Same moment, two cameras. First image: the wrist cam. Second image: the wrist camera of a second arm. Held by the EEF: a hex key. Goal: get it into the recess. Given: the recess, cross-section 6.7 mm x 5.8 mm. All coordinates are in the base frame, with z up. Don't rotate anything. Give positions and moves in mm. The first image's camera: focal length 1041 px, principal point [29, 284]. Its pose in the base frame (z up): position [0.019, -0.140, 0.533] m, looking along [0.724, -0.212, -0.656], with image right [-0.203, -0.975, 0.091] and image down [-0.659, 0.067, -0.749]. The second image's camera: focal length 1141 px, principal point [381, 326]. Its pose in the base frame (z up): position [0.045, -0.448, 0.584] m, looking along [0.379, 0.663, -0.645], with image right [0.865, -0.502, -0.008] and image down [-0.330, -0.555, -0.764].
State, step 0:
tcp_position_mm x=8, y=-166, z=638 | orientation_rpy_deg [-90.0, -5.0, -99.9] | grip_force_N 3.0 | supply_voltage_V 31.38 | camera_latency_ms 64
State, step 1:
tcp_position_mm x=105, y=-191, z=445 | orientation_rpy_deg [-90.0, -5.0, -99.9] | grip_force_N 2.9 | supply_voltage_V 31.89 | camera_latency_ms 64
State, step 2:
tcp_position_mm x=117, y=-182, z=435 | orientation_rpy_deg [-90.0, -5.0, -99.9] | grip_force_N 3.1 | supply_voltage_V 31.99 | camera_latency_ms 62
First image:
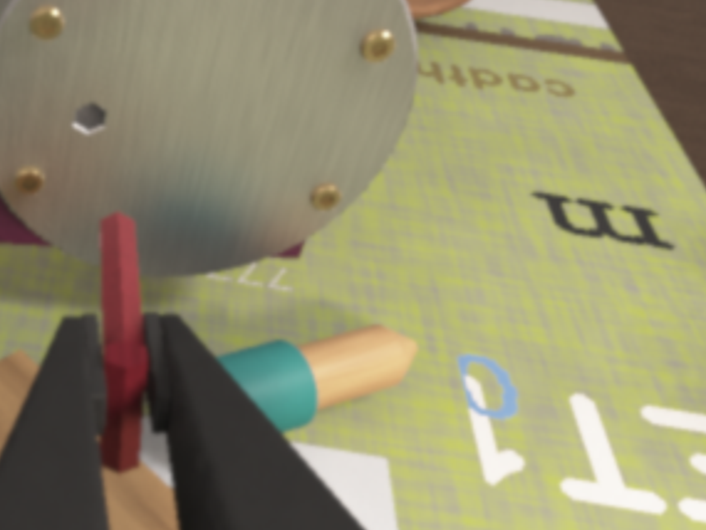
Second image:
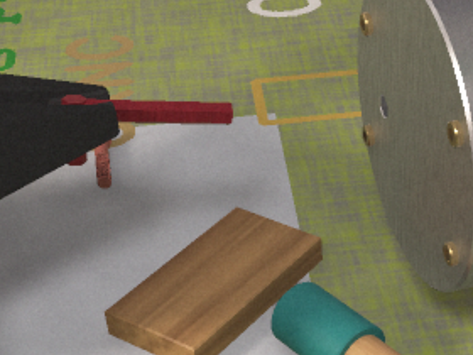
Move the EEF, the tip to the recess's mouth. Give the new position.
x=160, y=-189, z=428
